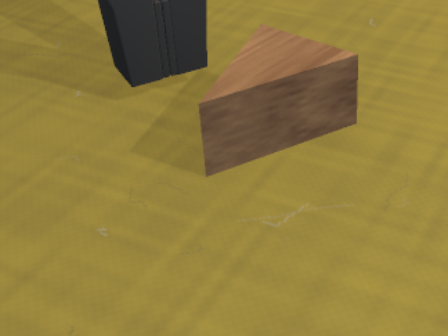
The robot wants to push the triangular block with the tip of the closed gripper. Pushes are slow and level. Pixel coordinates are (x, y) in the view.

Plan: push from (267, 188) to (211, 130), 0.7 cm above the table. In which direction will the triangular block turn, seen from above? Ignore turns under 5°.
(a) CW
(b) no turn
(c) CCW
a
